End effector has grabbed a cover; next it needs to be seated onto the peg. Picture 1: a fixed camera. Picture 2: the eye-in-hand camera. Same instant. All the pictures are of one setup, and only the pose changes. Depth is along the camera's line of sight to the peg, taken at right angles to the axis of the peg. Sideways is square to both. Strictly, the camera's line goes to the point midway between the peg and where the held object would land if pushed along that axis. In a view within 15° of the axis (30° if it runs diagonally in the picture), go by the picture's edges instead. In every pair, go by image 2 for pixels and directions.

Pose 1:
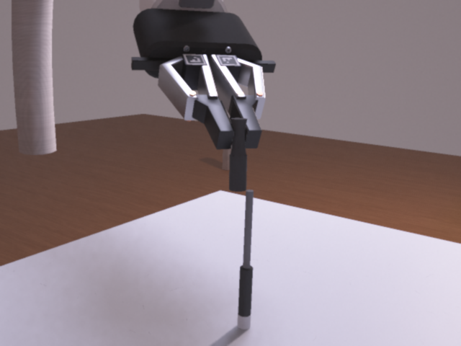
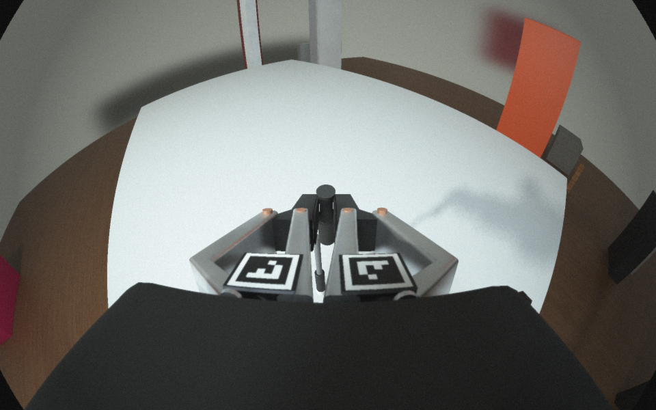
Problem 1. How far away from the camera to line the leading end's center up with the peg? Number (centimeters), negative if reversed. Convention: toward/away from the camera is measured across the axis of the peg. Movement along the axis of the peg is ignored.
0.3
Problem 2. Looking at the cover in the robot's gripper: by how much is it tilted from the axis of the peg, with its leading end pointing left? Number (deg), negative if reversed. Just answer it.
-0.3
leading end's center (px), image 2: (327, 238)
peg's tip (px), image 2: (316, 236)
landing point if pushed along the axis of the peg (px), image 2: (327, 239)

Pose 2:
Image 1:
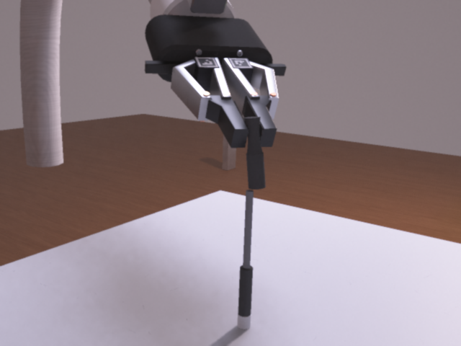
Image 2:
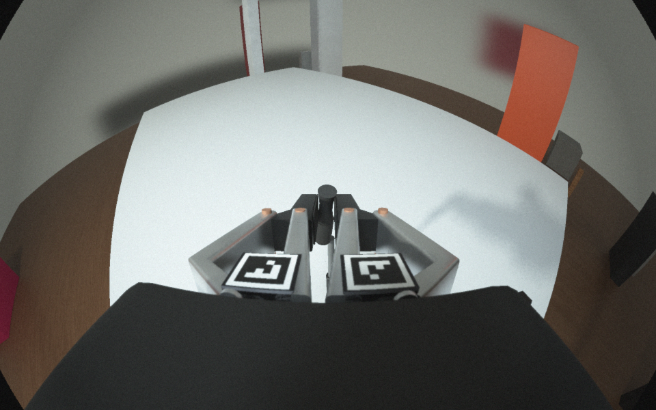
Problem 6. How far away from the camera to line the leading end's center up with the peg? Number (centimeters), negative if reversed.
0.1
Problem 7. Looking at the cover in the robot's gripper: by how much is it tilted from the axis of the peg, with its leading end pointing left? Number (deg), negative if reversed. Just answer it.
4.5
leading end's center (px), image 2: (322, 238)
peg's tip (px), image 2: (331, 237)
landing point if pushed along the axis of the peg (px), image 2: (322, 239)

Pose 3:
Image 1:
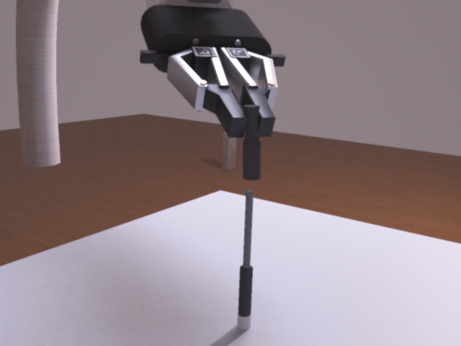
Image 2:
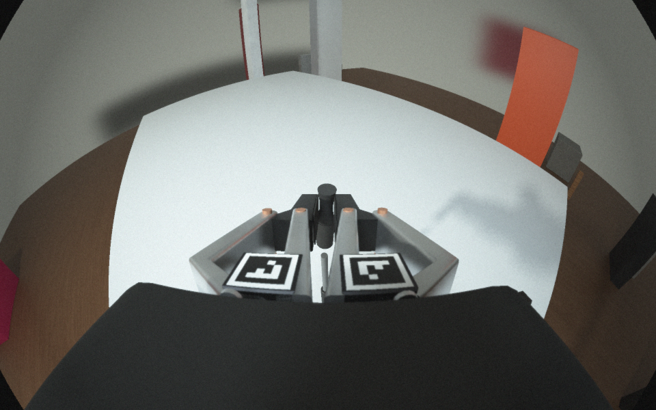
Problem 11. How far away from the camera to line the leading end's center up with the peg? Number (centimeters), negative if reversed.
-0.4
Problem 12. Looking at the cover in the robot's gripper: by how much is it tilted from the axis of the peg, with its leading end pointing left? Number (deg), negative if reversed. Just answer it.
2.7
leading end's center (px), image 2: (324, 242)
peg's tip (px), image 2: (324, 255)
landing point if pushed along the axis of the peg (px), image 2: (325, 250)

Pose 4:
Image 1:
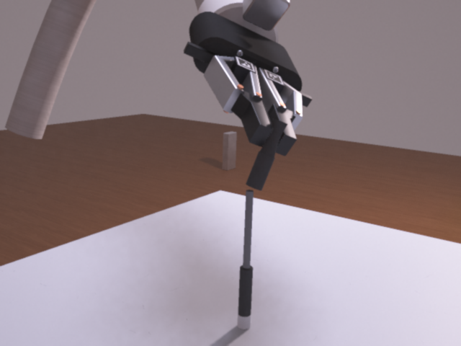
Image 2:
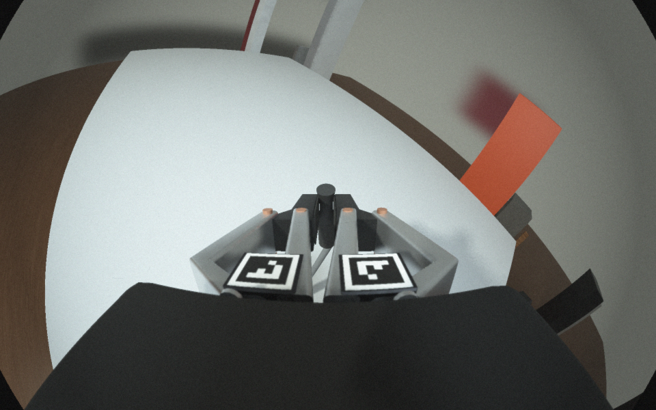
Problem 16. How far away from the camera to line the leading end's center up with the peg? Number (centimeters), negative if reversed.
0.1
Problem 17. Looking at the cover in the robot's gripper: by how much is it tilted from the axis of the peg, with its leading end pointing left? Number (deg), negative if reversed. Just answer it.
-18.9
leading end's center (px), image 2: (327, 242)
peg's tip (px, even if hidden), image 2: (329, 244)
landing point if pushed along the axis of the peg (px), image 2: (326, 243)

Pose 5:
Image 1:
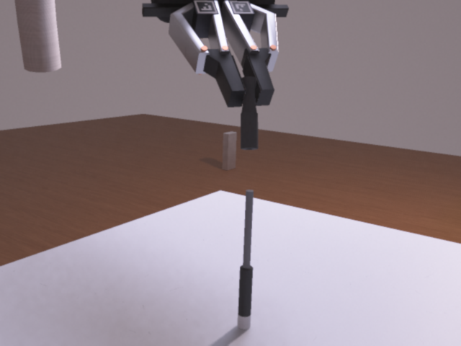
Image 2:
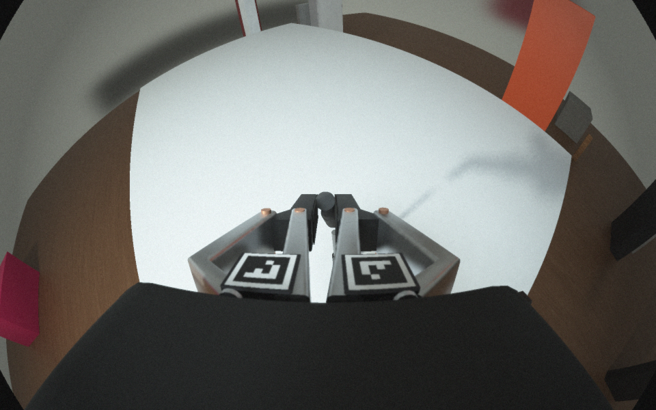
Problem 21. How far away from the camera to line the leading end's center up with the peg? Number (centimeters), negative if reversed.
0.4
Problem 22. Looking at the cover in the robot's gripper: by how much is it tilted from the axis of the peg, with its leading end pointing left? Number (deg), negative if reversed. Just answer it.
-4.3
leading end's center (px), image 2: (333, 220)
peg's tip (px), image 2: (334, 232)
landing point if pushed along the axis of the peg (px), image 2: (334, 236)

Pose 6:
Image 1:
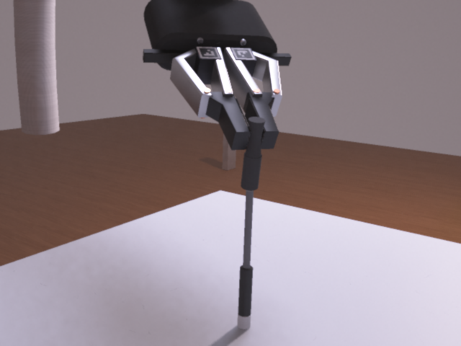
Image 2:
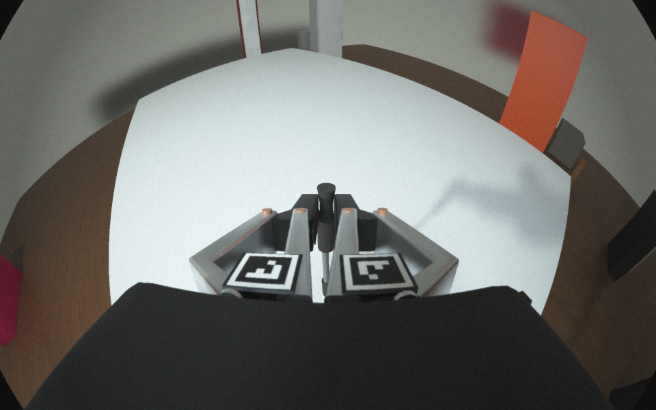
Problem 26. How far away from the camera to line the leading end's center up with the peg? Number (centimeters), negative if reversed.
-0.1
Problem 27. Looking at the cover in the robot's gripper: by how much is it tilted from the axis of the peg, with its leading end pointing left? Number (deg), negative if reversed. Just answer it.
1.6
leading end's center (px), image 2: (326, 246)
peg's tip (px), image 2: (325, 250)
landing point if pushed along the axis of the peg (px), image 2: (326, 249)
